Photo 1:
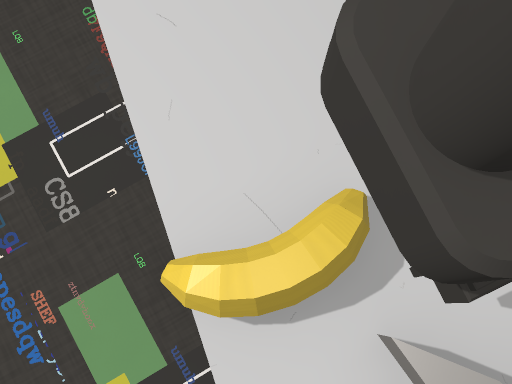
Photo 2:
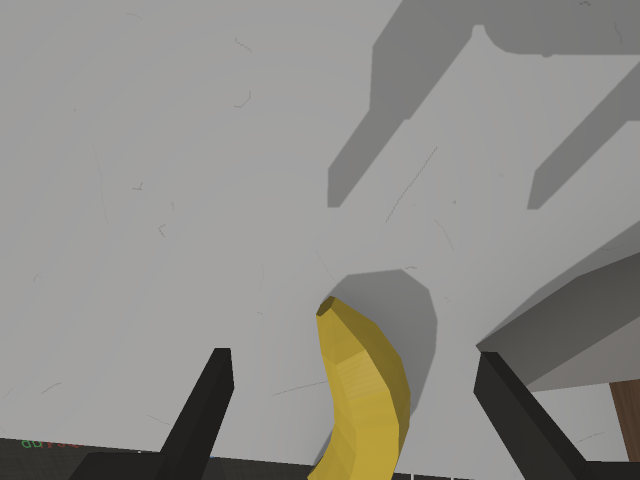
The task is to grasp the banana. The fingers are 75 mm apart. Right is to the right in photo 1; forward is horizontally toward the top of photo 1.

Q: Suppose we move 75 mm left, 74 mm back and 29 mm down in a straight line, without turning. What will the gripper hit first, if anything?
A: The banana
